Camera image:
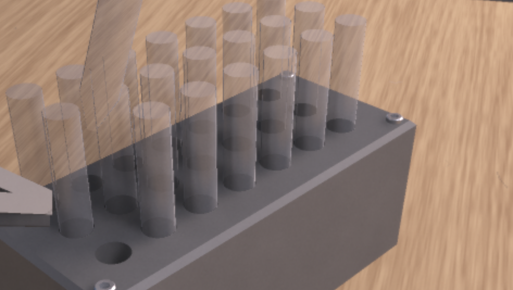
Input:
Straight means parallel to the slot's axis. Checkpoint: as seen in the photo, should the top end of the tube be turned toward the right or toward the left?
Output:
left
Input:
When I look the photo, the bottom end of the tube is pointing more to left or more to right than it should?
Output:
left
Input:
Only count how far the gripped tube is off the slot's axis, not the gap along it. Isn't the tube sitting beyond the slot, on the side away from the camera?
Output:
No
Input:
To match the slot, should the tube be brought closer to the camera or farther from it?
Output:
Farther
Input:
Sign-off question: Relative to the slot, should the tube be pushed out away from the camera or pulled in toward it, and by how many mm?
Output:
Out away from the camera, 1.7 mm
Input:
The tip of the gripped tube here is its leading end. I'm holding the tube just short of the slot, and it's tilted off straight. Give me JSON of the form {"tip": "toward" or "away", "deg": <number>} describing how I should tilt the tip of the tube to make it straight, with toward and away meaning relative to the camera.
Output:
{"tip": "away", "deg": 9}
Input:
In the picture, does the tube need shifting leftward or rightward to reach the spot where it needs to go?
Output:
It needs shifting rightward.
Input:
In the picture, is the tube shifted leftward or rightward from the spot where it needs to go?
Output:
It's shifted leftward.
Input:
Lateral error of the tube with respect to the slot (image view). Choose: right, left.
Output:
Left
